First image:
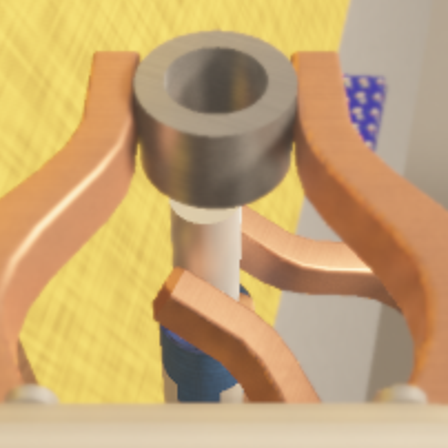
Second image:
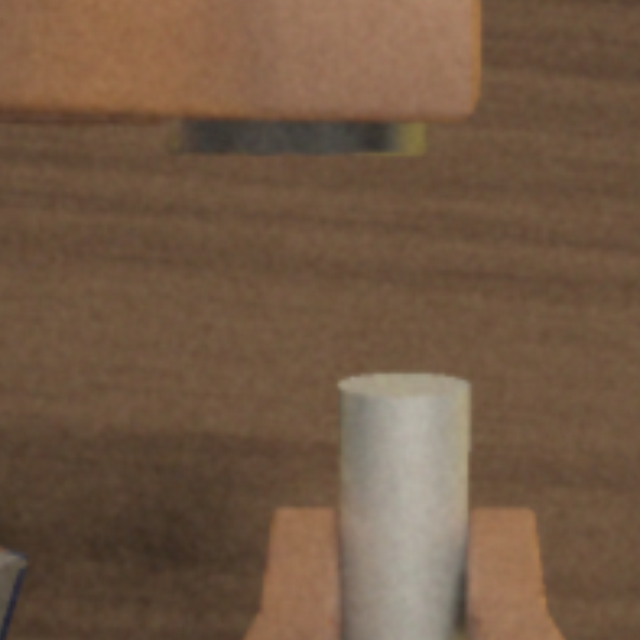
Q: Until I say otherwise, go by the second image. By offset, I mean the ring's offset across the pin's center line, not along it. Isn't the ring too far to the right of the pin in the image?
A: No
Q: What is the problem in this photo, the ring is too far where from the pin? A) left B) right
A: A
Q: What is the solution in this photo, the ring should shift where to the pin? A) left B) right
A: B
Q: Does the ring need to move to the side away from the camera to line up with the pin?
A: Yes
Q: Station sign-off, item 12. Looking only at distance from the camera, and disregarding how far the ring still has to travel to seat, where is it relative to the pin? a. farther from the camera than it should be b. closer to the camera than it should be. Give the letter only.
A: b
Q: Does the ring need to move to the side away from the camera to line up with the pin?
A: Yes
